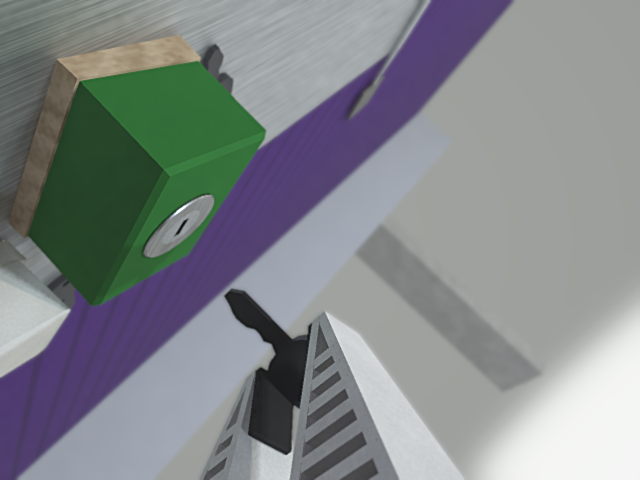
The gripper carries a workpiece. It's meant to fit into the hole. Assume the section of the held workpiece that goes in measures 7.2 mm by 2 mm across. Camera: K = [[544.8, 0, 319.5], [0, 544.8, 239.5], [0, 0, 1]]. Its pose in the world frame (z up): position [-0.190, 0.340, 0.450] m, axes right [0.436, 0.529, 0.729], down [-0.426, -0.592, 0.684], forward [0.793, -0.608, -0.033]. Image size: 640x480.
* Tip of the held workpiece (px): (227,291)
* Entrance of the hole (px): (181,227)
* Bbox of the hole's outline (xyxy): [173, 217, 189, 236]
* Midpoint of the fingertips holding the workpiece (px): (300,356)
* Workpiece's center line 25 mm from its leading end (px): (292,358)
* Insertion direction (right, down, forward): [-0.69, -0.71, 0.09]
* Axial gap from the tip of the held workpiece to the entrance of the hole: 22.2 mm
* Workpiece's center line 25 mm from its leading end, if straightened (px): (291,360)
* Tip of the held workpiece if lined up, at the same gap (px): (235,285)
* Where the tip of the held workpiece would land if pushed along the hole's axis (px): (171,232)
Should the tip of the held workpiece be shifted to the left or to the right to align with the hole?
Right
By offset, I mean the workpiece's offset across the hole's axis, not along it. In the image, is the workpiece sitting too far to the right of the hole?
No
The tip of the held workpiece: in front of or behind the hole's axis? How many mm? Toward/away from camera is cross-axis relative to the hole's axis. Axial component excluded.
In front, 2.4 mm
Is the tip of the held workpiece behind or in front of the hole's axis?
In front
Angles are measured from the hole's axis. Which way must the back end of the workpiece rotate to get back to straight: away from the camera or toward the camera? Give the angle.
Toward the camera, 8°
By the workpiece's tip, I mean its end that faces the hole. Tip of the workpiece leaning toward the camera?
Yes
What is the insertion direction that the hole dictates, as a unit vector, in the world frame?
[0.08, 0.00, -1.00]
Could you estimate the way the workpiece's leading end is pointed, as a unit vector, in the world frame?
[-0.04, 0.09, -1.00]
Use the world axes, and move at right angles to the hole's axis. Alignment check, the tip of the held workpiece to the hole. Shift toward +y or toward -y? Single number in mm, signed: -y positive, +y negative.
-0.1
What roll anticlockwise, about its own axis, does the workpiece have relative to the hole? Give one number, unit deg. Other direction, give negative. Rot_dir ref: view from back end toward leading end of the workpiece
-13
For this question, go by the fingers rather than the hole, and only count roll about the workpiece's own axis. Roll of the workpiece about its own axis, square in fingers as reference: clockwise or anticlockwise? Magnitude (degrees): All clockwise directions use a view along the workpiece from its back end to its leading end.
0°
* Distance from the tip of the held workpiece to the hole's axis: 3.6 mm
